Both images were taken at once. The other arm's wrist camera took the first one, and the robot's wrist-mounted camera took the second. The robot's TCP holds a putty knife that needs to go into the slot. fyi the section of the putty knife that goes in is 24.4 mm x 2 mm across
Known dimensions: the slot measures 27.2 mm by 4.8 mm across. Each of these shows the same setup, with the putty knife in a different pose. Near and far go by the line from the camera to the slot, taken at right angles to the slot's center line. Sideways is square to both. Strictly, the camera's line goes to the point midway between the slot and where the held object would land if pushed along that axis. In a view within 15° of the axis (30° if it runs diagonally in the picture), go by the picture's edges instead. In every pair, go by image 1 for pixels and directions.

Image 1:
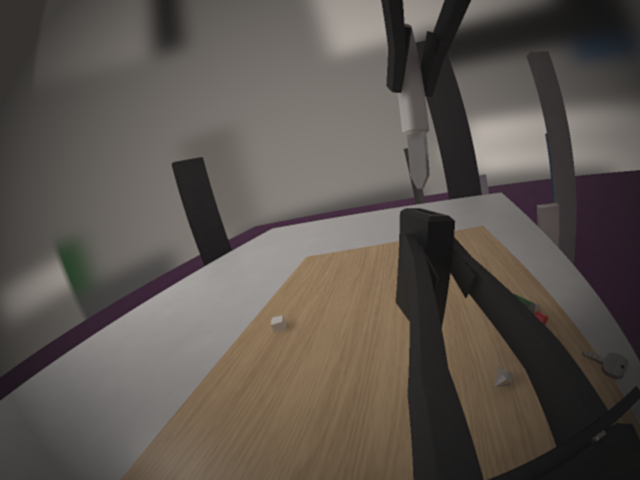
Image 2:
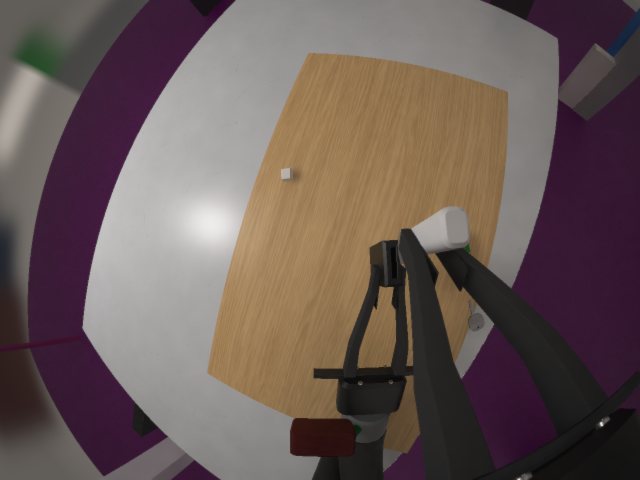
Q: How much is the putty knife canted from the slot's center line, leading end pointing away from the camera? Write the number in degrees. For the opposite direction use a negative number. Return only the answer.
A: 2
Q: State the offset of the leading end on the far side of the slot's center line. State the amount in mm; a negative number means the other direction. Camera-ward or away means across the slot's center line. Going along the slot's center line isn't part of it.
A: 9.7
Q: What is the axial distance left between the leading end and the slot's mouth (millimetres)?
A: 13.0 mm

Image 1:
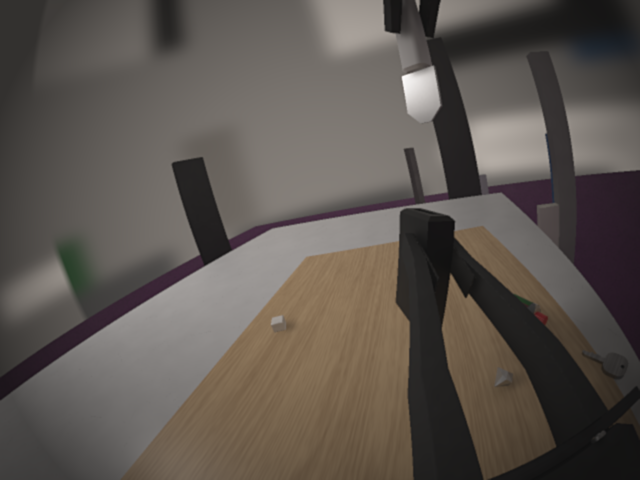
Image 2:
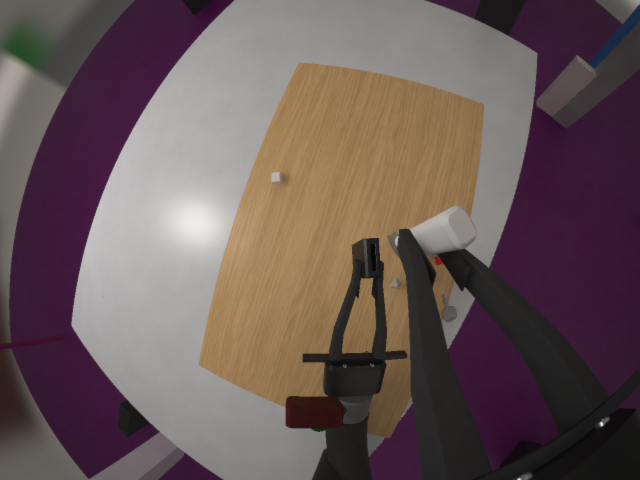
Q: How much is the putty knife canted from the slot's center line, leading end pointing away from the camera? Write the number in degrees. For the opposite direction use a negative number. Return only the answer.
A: 2
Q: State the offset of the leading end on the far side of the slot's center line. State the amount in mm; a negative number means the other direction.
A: 3.8
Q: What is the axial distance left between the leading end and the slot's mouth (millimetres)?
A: 53.0 mm

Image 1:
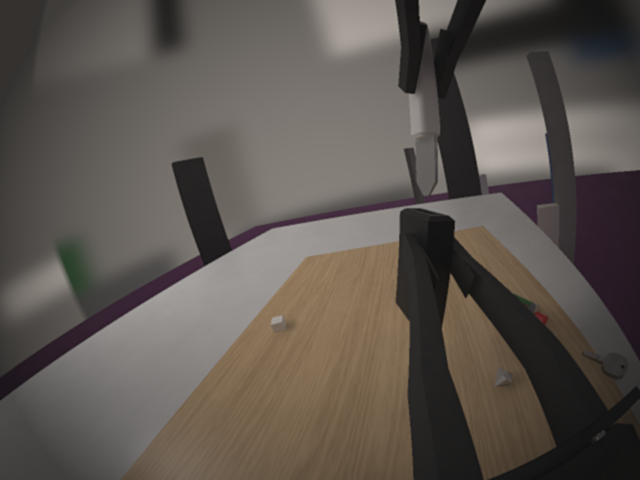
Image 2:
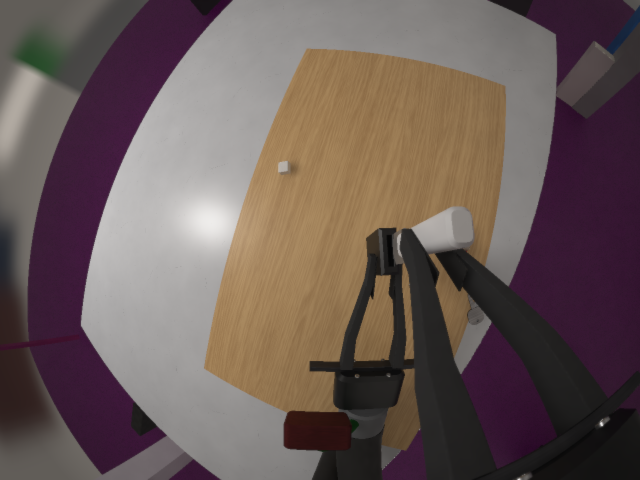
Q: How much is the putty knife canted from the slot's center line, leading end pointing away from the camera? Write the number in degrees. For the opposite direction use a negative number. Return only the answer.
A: 0
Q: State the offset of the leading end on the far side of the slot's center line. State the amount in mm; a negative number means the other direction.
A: 0.0
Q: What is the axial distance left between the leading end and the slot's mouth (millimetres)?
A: 9.3 mm

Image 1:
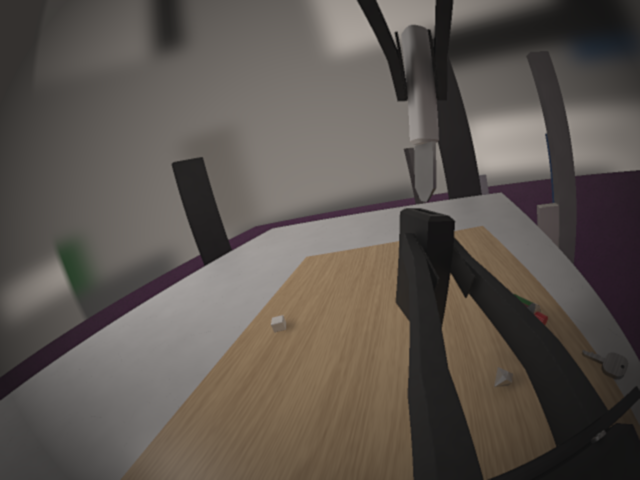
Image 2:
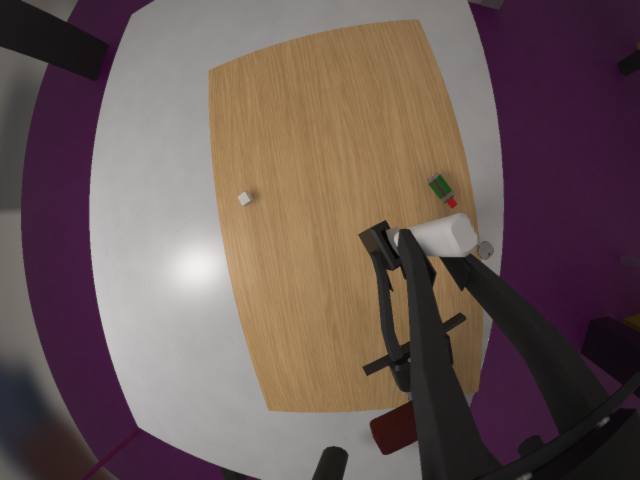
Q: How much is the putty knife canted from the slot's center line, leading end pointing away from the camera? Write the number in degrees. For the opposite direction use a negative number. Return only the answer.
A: 0
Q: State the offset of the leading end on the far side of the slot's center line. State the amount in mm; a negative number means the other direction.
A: 0.1
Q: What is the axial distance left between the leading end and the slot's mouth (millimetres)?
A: 5.8 mm

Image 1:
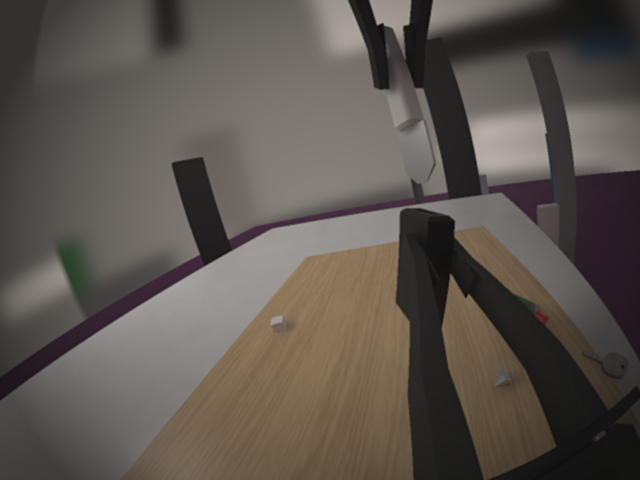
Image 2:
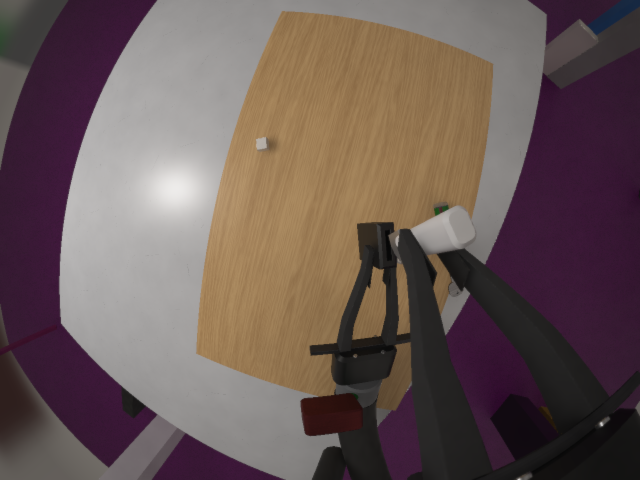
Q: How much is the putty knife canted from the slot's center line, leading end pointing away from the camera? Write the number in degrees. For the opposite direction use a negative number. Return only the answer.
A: -7
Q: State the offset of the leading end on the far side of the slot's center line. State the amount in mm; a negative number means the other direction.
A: -2.7
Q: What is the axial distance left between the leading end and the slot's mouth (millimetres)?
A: 16.8 mm
